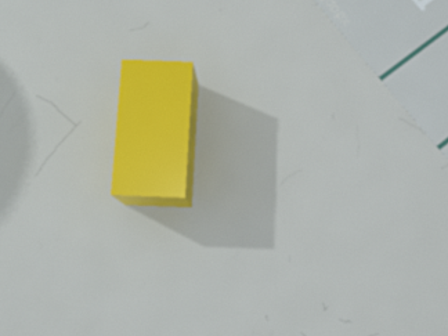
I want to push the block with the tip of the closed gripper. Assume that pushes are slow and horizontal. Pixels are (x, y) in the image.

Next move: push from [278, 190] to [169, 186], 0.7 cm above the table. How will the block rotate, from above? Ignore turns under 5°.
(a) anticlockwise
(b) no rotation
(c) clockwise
c
